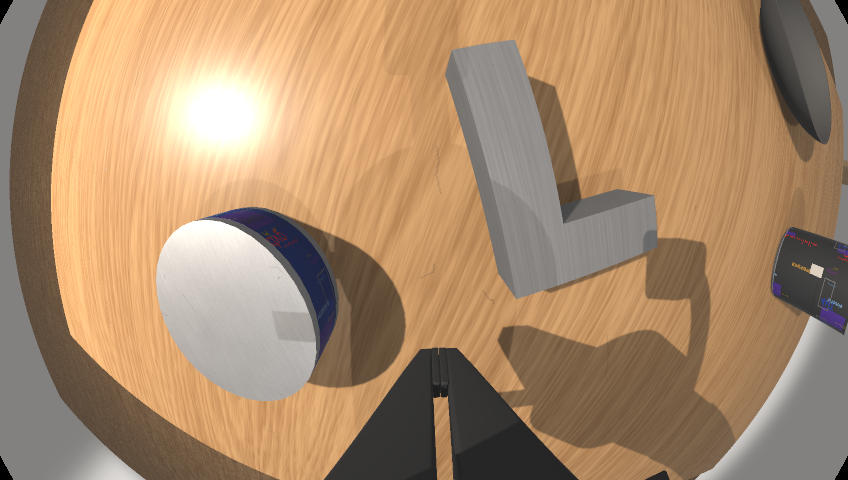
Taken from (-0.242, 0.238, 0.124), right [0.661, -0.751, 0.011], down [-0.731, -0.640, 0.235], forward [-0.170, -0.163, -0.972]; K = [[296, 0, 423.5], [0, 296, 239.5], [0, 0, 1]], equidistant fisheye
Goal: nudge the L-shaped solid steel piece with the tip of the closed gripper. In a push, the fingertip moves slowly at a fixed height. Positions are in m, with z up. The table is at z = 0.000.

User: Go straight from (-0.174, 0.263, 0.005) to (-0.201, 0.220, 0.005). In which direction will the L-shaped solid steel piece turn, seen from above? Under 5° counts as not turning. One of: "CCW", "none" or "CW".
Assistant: none
